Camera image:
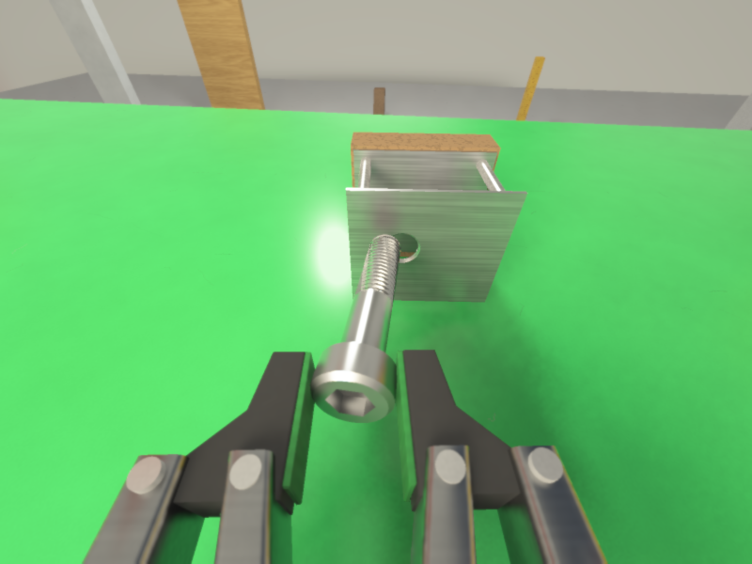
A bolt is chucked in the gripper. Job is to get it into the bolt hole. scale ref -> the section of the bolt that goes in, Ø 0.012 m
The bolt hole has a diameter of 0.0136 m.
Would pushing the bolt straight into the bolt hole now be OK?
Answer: Not yet. Swing the bolt's rear end 7° right and 6° away from the camera, pivoting on its tip. Move the bolt 6.4 mm right and 7.3 mm away from the camera. Then slide it straight in.
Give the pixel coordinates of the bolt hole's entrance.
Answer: [401, 248]
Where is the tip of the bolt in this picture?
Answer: [385, 247]
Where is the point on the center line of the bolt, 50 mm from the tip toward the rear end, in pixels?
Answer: [361, 353]
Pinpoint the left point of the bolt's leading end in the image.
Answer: [370, 247]
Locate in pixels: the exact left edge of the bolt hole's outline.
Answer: [385, 249]
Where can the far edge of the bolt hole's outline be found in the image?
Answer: [402, 261]
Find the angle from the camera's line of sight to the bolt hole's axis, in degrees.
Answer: 37°
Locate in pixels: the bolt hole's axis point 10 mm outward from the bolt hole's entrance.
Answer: [403, 264]
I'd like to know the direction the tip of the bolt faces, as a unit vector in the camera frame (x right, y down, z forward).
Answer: [0.14, -0.61, 0.78]
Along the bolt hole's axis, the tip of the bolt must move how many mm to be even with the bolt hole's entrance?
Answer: 8.3 mm
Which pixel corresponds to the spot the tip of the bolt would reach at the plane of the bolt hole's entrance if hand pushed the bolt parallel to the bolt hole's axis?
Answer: [385, 234]
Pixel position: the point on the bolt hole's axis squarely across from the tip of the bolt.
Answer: [402, 261]
